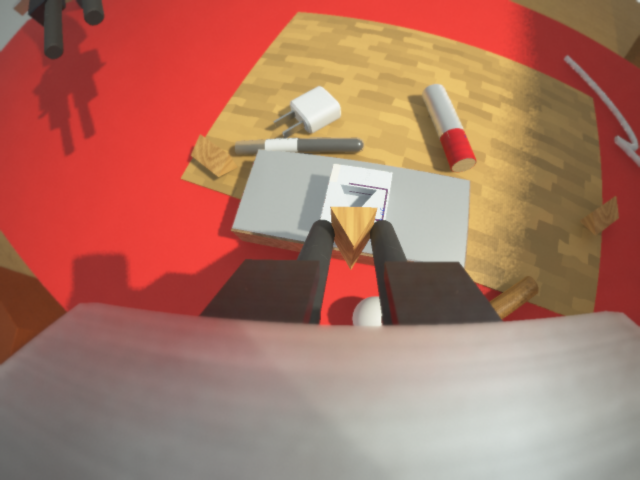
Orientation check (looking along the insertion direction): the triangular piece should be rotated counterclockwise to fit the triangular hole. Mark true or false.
False
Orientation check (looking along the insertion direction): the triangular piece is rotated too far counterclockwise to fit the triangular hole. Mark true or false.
True
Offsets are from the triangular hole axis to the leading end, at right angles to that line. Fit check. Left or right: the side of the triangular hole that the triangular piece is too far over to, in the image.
Left
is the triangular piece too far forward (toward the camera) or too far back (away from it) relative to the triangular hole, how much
too far forward, 28 mm
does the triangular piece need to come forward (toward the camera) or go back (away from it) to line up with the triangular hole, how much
back, 28 mm
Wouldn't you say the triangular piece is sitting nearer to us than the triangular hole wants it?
Yes
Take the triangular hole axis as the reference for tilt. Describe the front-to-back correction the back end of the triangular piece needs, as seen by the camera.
Leaning toward the camera
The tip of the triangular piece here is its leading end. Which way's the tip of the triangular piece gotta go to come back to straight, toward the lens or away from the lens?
Away
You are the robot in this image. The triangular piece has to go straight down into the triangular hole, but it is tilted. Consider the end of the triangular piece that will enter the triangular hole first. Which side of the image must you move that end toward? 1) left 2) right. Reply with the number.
2
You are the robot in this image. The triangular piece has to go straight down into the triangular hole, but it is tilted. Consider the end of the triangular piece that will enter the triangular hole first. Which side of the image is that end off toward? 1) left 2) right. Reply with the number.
1
